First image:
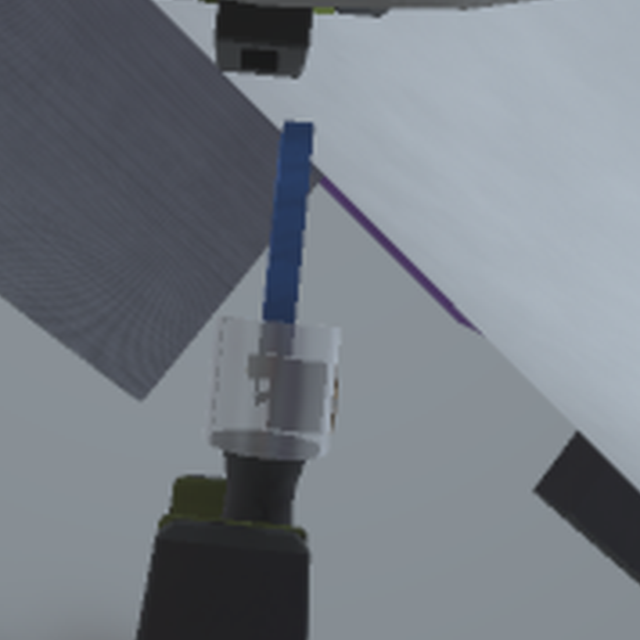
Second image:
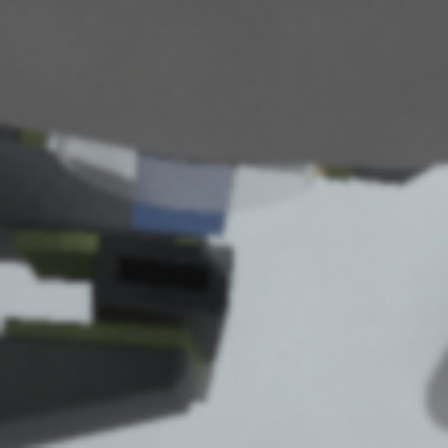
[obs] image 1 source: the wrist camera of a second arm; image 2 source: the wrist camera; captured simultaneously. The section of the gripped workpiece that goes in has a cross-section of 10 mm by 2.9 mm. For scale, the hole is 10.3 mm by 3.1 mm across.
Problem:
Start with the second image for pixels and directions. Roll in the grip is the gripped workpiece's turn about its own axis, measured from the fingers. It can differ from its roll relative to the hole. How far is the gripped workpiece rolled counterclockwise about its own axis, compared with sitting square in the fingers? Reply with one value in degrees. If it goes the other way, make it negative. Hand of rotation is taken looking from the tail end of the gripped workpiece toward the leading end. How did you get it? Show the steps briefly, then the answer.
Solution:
Across its leading end, its midline runs from (136, 216) to (222, 226)
Square in the fingers, that would run from (136, 216) to (222, 226)
So it's rolled about 0°
Answer: 0
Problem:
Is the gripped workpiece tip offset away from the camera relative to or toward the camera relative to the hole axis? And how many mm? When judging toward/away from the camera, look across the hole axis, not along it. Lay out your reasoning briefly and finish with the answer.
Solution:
The second image: leading end at (179, 221), hole at (163, 272)
The first image: leading end at (296, 128), hole at (260, 60)
Let g be the gap along the axis, d the offset away from the second image's camera, and s the offset to the right in the second image
s ≈ 1.2 mm
In the second image it looks 5.9 mm out along the axis: 0.33 g + 0.95 d - 0.01 s = 5.9
In the first image it looks 6.1 mm out along the axis: 0.98 g + 0.19 s = 6.1
Solving: g = 6.0 mm, d = 4.1 mm
Answer: Away, 4.1 mm
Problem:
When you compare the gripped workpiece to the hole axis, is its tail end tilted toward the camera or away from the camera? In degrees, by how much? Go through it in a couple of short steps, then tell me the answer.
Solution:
If it were straight, the gripped workpiece would be seen about 21° from end-on
It's seen about 21° from end-on
Its tail end leans 21 - 21 = 0°
Answer: 0°
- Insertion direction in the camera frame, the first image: [0.10, -0.97, 0.21]
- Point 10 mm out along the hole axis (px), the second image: (166, 242)
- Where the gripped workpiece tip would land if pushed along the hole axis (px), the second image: (177, 240)
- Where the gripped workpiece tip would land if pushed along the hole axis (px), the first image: (302, 67)
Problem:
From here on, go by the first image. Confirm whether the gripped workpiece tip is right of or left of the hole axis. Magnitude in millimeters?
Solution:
Right, 4.1 mm
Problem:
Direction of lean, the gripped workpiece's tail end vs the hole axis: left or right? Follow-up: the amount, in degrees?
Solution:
0°
